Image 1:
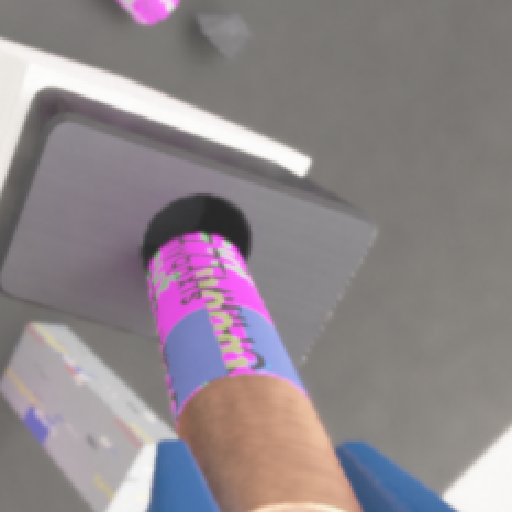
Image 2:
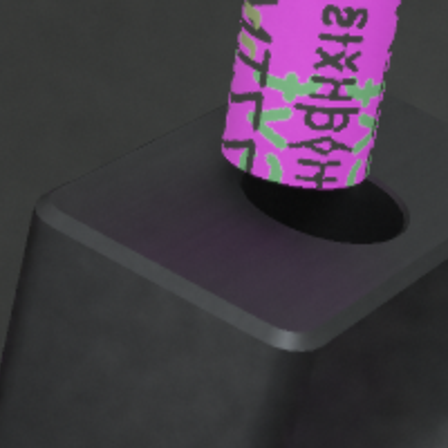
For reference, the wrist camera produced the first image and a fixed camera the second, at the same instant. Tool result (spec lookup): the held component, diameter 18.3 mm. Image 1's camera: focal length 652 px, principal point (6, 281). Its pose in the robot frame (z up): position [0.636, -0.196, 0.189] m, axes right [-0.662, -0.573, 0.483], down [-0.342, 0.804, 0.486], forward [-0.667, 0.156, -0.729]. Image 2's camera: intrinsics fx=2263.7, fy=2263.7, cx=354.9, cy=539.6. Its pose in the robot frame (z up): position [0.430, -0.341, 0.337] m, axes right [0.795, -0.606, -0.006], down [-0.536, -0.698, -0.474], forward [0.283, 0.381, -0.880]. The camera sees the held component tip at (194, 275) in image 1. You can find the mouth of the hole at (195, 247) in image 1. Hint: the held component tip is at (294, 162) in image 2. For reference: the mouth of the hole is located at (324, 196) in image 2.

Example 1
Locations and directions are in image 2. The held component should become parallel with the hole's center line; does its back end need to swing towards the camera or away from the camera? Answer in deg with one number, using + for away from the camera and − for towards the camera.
-6
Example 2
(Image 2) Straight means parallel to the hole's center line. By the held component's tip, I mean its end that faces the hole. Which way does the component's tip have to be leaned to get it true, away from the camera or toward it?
Away
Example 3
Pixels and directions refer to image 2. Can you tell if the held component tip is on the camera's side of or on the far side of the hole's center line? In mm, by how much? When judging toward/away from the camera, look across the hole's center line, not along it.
far side, 0.8 mm
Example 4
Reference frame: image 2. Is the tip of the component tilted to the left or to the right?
The tip is tilted to the right.
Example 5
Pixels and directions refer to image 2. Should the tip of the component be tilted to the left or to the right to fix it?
The tip should be tilted to the left.
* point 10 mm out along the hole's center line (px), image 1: (210, 266)
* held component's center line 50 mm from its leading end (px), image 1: (256, 464)
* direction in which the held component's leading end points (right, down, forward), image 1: [0.09, -0.49, 0.86]
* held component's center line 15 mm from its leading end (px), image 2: (314, 44)
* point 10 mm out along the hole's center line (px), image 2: (345, 124)
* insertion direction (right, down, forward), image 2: [-0.26, 0.78, 0.56]
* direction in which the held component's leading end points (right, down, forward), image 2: [-0.17, 0.86, 0.48]
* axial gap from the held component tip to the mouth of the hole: 2.9 mm
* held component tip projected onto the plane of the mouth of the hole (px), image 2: (288, 182)
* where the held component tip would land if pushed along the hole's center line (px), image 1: (190, 270)
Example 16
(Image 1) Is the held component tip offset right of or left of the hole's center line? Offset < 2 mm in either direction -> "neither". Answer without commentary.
neither
